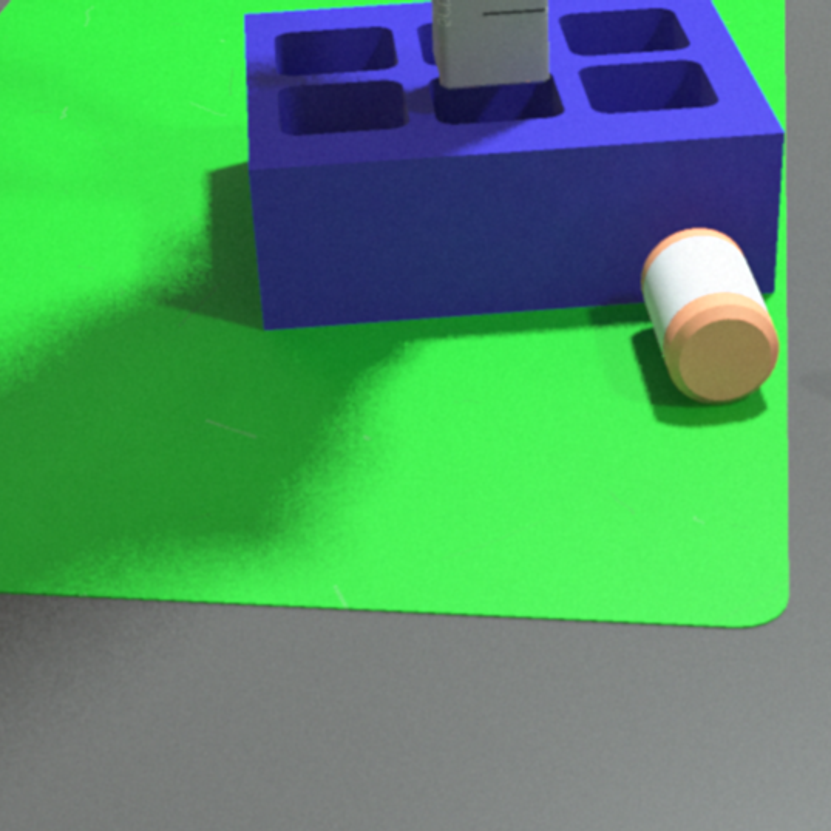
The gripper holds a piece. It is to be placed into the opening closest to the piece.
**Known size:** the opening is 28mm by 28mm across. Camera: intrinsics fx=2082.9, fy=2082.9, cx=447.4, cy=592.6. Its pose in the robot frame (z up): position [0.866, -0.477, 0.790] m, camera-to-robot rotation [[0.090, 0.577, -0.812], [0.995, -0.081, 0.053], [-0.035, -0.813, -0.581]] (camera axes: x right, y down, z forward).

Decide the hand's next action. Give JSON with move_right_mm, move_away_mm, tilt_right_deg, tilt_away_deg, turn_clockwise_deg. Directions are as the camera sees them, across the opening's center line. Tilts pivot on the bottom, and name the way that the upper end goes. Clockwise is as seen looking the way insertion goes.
{"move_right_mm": 1.0, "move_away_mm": -0.2, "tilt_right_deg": 0, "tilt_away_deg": 0, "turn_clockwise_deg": 0}

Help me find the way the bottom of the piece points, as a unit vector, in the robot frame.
[0.00, 0.00, -1.00]

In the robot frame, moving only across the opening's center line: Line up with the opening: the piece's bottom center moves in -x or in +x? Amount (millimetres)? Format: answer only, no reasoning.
0.3 mm +x

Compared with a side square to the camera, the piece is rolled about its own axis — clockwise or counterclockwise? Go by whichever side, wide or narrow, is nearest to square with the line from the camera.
Counterclockwise

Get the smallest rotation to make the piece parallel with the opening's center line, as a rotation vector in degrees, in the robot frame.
[0, 0, 0]

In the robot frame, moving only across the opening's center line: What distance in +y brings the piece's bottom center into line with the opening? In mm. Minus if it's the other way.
1.0
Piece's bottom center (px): [490, 66]
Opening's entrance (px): [495, 96]
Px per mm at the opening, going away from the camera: 1.8
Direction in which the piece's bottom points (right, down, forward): [0.04, 0.81, 0.58]
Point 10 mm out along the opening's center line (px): [494, 52]
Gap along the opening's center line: 6.7 mm
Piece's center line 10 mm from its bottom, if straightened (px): [489, 21]
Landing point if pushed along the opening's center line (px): [491, 96]
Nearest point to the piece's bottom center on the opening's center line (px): [494, 66]
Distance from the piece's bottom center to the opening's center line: 1.0 mm
